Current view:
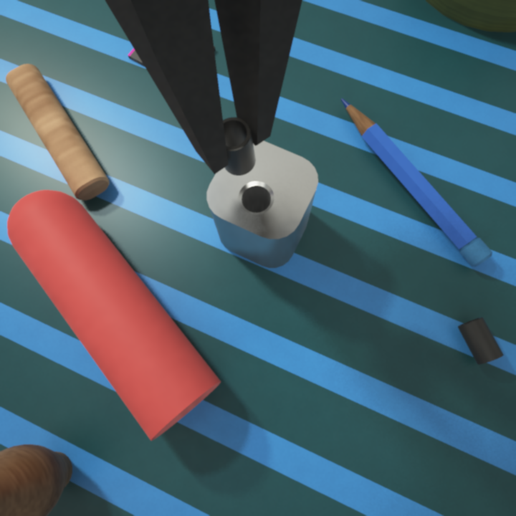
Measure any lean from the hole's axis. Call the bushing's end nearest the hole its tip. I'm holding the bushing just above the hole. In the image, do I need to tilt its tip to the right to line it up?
No

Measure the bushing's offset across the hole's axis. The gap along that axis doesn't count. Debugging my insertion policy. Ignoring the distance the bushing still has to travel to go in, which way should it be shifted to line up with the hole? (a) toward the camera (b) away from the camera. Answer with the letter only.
a

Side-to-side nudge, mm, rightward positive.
4 mm

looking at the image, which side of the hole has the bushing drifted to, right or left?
left

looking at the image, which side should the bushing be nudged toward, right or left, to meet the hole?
right

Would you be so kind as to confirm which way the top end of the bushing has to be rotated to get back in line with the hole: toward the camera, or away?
Away

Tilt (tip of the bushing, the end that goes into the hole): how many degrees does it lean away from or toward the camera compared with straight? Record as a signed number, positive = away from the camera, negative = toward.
2°
